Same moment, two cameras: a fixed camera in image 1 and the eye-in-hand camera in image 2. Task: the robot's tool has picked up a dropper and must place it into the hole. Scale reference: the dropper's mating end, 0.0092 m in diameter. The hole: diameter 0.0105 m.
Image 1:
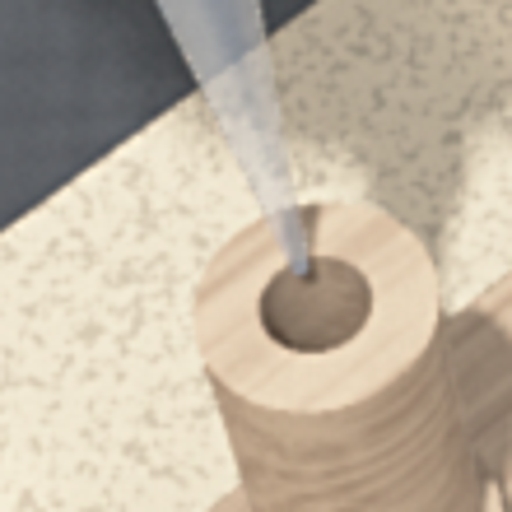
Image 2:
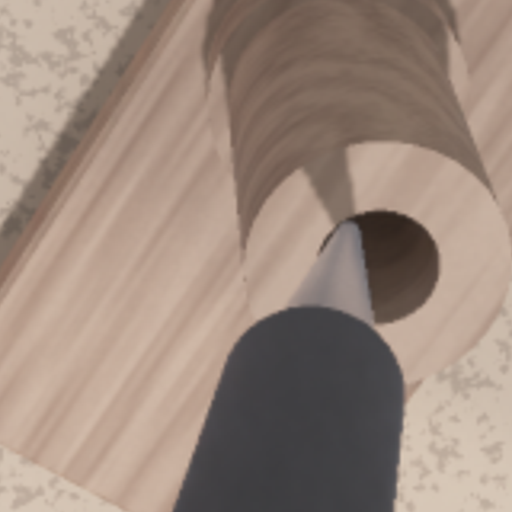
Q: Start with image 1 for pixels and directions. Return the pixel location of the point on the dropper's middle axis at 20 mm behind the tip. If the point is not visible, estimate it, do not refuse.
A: (246, 108)

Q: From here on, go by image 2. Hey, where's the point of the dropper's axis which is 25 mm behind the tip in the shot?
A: (328, 322)

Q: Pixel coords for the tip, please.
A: (348, 232)

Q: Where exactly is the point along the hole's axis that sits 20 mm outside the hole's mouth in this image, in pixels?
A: (403, 376)

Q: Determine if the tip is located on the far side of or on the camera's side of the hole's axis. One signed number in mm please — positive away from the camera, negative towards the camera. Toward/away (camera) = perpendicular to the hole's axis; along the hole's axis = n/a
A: -3.9

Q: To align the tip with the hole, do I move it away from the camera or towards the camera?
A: away

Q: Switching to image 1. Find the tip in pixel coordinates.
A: (300, 266)

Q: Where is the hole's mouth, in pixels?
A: (315, 304)

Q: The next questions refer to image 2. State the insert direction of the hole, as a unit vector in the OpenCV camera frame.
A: [-0.01, -0.41, 0.91]

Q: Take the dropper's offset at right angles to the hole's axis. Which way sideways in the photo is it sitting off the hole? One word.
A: left

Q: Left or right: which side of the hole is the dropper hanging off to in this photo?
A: left

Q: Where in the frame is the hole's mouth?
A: (377, 268)

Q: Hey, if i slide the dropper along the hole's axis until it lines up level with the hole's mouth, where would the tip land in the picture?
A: (348, 230)

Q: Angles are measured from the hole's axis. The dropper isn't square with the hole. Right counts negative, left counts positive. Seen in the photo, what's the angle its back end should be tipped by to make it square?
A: -6°

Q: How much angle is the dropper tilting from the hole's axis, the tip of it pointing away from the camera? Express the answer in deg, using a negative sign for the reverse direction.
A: +10

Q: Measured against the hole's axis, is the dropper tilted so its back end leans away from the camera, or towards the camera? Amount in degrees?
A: 10 degrees towards

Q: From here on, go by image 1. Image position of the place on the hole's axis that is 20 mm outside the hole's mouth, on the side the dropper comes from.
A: (282, 176)

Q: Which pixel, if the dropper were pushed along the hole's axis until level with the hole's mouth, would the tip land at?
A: (300, 268)

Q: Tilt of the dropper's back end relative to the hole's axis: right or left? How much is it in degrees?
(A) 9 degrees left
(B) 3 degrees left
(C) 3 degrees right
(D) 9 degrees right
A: B
